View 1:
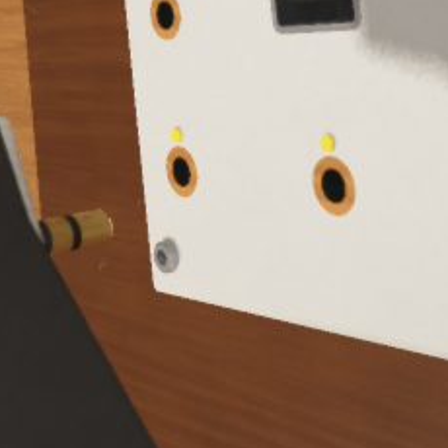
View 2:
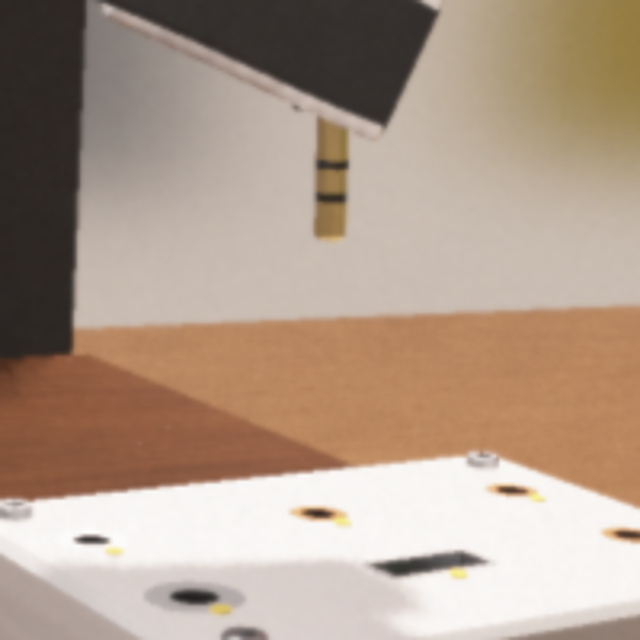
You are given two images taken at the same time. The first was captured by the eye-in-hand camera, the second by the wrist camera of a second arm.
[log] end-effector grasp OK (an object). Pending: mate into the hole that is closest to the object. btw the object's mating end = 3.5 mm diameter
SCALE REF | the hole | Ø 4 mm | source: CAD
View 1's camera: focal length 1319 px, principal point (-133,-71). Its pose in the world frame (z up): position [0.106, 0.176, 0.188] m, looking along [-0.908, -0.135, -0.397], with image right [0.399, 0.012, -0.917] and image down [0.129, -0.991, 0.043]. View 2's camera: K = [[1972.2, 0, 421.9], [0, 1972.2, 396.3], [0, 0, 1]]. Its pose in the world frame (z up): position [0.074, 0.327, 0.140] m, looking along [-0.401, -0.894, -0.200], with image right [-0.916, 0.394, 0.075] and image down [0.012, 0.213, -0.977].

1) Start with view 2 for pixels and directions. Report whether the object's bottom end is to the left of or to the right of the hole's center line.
Left
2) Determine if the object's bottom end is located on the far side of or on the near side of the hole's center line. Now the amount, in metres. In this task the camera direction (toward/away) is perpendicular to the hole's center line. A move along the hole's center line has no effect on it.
Near side, 0.0001 m
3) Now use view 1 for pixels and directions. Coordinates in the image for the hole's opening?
(333,186)
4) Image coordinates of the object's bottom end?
(105,225)
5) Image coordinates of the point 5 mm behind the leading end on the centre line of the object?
(65,233)
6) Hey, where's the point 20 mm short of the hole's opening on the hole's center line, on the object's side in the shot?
(188,208)
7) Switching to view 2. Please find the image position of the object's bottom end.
(329,239)
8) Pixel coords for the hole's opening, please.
(318,513)
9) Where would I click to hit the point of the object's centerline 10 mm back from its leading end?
(332,147)
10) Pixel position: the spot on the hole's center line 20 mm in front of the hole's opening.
(329,338)
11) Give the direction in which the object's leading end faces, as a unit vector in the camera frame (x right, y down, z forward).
[-0.04, 0.98, 0.20]
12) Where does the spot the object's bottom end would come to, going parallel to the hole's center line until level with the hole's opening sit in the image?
(311,513)
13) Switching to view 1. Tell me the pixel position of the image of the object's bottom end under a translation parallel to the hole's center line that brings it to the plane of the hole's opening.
(338,189)
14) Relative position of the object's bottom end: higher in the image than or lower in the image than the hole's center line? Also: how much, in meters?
Lower, 0.0004 m
